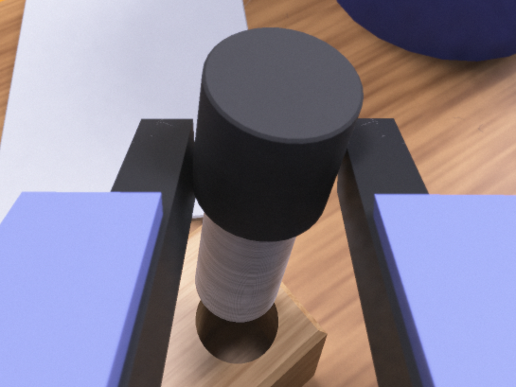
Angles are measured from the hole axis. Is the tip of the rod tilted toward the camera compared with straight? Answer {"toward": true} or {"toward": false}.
{"toward": true}

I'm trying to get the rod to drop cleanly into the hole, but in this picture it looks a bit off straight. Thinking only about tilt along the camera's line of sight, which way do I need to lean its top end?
Toward the camera

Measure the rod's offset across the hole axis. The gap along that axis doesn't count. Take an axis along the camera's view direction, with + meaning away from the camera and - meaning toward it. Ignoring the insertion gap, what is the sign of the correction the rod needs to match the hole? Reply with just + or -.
-

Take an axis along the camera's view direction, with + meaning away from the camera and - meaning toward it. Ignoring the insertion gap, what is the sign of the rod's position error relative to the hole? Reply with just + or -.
+

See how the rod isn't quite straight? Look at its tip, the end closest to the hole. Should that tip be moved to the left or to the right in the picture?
Right

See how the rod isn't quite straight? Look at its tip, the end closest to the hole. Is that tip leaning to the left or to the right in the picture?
Left
